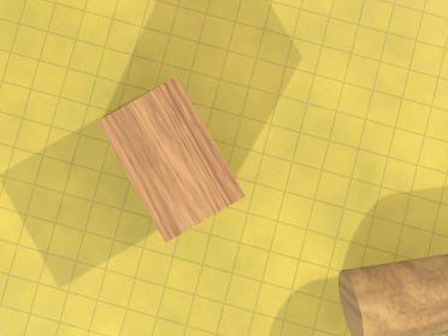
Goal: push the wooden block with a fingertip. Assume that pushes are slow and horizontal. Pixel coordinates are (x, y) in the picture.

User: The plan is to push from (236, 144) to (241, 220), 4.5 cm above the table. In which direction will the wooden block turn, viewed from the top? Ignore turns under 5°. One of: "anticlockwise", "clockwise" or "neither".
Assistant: clockwise
